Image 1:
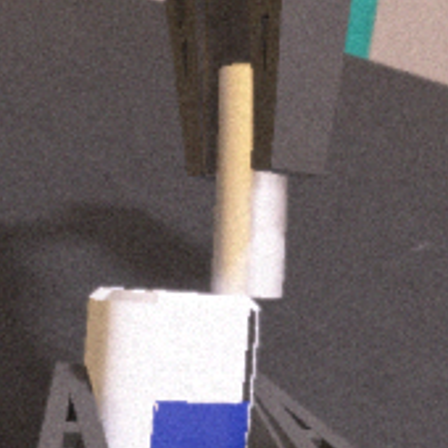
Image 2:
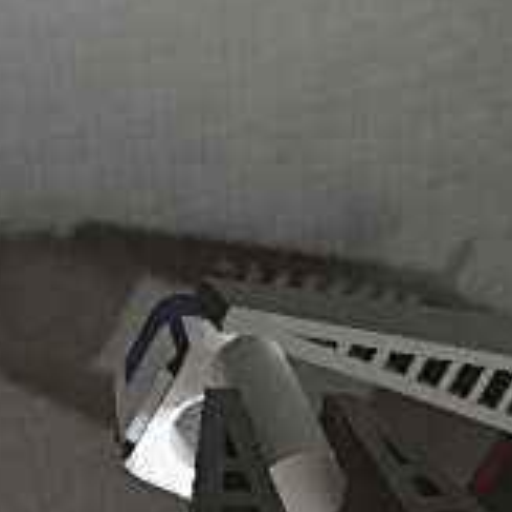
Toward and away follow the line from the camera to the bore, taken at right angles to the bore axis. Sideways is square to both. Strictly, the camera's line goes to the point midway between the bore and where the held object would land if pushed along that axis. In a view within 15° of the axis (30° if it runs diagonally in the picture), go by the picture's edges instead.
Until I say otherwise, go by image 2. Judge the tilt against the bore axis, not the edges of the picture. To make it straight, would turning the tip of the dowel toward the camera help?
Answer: No
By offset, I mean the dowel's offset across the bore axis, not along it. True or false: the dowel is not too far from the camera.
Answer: True
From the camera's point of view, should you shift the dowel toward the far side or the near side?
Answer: The far side
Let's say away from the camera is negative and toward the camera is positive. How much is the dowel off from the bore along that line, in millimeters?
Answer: +10 mm
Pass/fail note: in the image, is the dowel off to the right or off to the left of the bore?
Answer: Off to the right
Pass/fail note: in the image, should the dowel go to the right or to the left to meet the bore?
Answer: To the left
